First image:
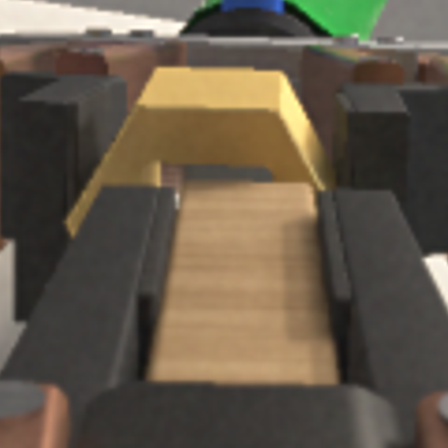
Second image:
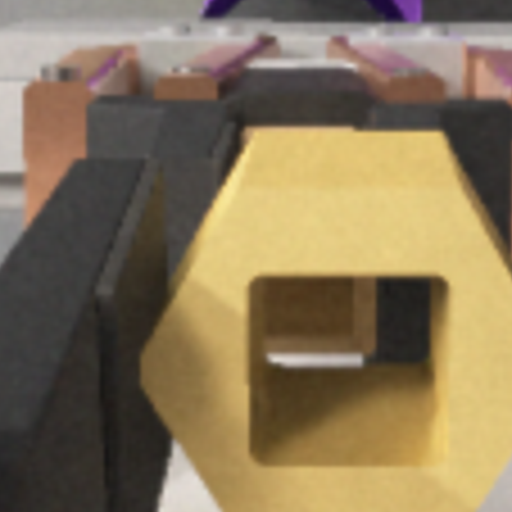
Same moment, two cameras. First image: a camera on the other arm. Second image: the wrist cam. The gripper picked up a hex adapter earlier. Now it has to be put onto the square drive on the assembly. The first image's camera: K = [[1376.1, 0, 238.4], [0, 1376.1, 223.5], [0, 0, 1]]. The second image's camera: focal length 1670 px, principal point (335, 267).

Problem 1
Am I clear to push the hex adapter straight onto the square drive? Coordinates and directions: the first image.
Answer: No. Tilt the hex adapter's tail end 2° nearer to the camera, pivoting on its leading end. Move the hex adapter 3.9 mm to the right. Then push it straight on.
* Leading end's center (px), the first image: (205, 228)
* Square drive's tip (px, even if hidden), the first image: (245, 238)
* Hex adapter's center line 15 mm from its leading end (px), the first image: (213, 191)
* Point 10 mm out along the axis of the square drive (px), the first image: (245, 207)
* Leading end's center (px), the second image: (347, 283)
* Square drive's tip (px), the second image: (298, 283)
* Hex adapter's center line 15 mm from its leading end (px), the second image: (348, 336)
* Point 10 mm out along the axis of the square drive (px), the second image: (297, 312)
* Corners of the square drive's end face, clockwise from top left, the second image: (231, 218), (364, 219), (363, 348), (232, 347)
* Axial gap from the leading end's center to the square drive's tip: 1.6 mm
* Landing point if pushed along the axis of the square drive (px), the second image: (347, 279)
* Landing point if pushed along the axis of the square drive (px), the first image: (205, 233)
